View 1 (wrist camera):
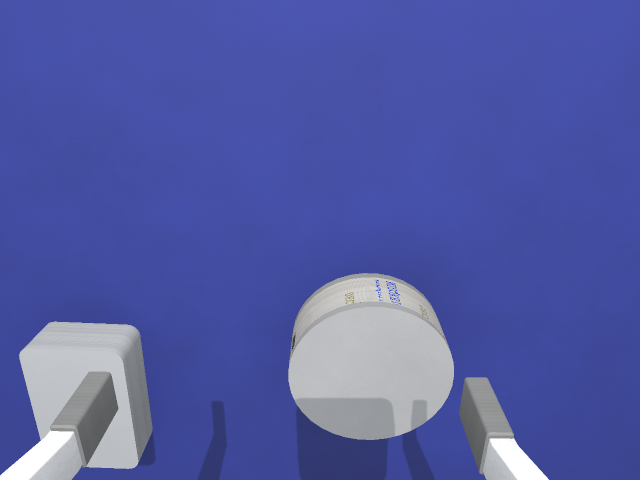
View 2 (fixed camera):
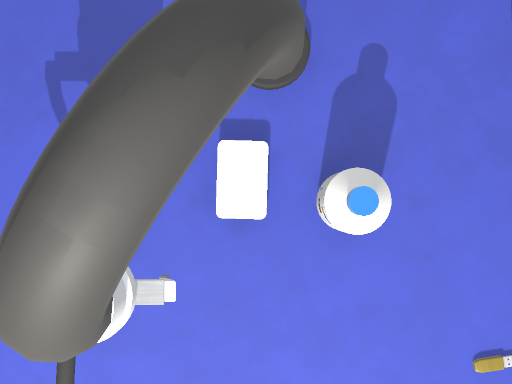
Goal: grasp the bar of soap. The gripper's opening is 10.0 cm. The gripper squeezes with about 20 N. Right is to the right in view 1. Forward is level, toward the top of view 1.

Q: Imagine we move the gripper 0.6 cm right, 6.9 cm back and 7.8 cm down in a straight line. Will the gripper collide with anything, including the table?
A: No.
